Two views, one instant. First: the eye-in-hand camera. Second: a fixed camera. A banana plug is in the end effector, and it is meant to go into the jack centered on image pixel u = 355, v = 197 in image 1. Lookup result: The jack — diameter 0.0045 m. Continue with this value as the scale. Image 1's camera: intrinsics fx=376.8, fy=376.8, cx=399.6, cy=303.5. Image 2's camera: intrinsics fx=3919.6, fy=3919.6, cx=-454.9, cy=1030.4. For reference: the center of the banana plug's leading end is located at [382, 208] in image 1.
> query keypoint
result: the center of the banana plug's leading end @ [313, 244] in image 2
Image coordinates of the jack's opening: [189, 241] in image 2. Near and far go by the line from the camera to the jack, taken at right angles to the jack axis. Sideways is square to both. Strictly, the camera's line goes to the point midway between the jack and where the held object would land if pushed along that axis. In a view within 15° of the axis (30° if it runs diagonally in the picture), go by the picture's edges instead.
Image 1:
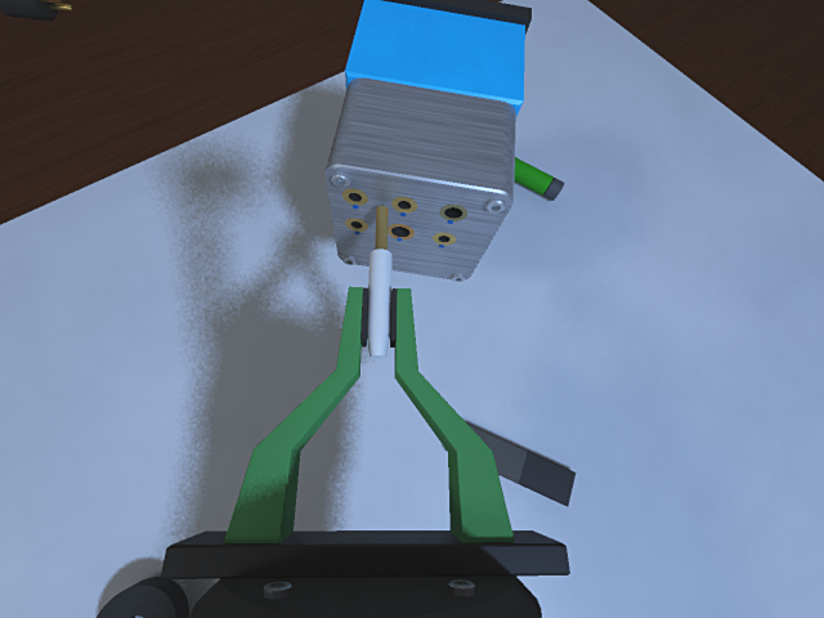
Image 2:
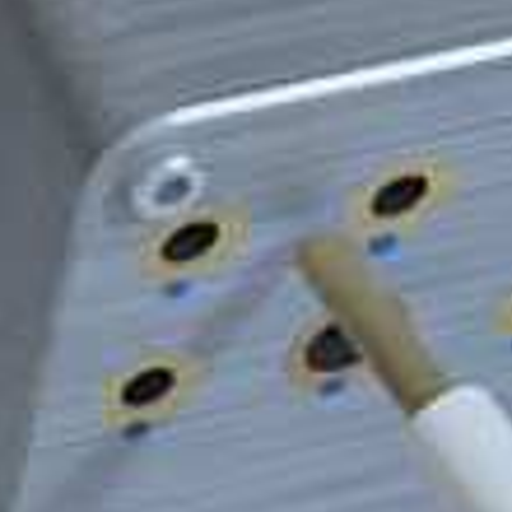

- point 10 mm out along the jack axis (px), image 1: [349, 222]
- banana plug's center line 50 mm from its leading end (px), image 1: [378, 353]
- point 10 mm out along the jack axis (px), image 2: [243, 346]
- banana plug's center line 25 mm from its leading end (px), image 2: [497, 494]
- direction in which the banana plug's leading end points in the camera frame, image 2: [-0.42, -0.79, 0.45]
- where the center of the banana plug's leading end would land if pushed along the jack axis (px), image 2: [305, 228]
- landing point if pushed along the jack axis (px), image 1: [383, 204]

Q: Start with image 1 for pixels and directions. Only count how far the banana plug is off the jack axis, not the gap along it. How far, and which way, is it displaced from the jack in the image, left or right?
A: 9.5 mm right

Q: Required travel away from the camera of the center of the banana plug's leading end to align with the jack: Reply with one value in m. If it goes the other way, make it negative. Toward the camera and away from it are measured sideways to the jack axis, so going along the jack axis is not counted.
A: -0.0003

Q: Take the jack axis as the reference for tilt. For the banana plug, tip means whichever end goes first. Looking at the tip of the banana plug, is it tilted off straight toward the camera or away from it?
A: Away

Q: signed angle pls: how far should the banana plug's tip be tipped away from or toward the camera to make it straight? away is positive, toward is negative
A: -3°

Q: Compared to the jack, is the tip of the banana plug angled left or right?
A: Left.
